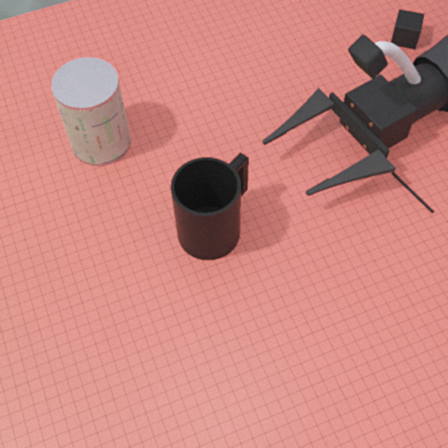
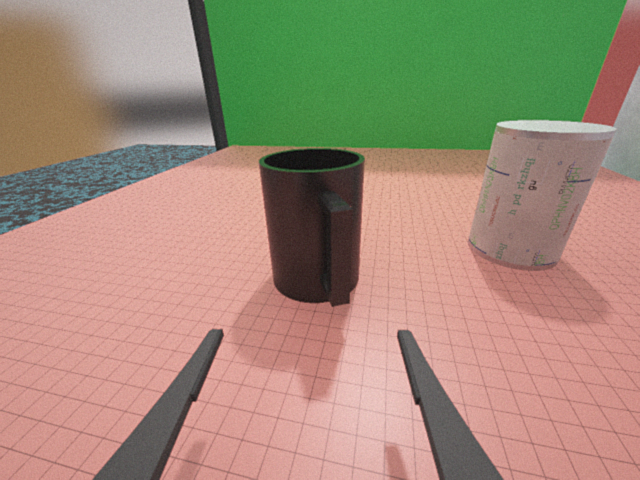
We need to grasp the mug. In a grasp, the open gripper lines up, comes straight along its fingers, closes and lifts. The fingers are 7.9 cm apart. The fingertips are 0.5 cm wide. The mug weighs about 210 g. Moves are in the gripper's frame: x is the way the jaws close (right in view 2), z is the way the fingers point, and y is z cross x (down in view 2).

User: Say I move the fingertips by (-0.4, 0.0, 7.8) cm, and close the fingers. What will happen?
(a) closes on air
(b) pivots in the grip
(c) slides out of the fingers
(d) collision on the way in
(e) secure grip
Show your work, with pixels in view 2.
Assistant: Open fingertips: (254, 246) and (368, 246)
Their height above the table: 4.3 cm
Way in: clear.
The fingers overlap it by 3.5 cm from their tips.
Width at the pads: 4.4 cm
Once gripped, the pads press on it head-on.
Weight: about 210 g
Center of mass: (316, 233)
The pads can hold that.
Answer: e
